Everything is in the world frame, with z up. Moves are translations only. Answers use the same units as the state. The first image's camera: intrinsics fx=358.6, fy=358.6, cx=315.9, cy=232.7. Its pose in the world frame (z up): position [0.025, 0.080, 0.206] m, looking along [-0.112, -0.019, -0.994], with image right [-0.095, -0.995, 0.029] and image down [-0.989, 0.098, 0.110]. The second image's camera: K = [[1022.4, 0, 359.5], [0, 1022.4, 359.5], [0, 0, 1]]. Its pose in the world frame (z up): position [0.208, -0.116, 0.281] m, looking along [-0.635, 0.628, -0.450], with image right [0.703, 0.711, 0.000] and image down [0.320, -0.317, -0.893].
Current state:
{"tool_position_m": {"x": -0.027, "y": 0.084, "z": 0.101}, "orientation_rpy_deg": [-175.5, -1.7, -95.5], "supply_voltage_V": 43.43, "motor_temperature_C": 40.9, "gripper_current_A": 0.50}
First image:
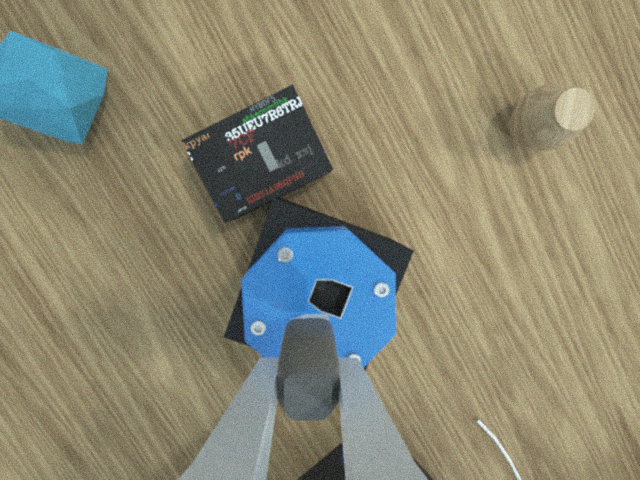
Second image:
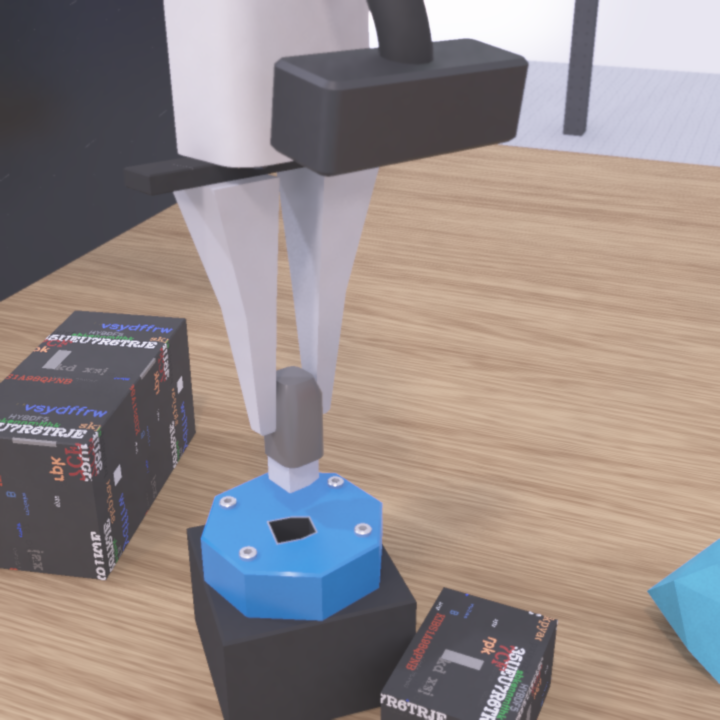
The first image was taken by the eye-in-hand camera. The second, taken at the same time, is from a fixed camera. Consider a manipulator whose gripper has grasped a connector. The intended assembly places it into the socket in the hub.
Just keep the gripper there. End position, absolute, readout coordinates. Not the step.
{"x": -0.027, "y": 0.084, "z": 0.101}
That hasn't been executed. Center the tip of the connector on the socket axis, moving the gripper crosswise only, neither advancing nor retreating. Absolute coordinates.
{"x": -0.019, "y": 0.075, "z": 0.101}
